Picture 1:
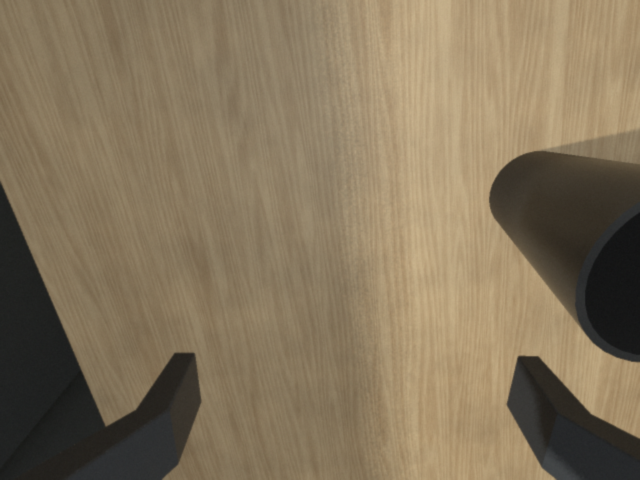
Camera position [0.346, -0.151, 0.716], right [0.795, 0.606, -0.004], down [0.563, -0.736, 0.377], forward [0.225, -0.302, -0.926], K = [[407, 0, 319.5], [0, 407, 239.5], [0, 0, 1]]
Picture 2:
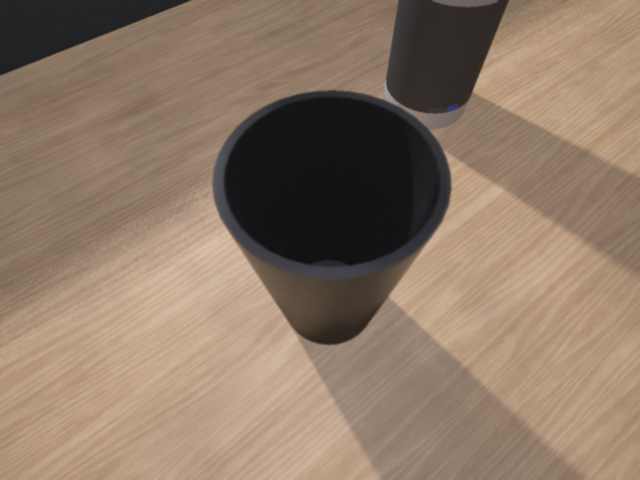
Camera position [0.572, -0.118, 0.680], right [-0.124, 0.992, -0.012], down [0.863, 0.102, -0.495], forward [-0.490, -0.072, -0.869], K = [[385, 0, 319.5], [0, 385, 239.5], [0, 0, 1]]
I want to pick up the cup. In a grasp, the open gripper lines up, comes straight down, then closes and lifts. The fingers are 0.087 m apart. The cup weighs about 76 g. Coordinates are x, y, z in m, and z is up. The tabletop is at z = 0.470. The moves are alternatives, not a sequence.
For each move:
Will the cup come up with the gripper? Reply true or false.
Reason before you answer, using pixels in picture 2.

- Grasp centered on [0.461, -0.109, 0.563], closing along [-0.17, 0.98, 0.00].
Open fingertips: [271, 152] and [487, 142]
Their height above the table: 0.093 m
Way in: a finger hits the cup at [250, 116].
Answer: false

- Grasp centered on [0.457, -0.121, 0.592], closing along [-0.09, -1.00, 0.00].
Open fingertips: [236, 62] and [486, 94]
Their height above the table: 0.122 m
Way in: clear.
Between the pads: nothing. They close 0.008 m short of it.
Answer: false
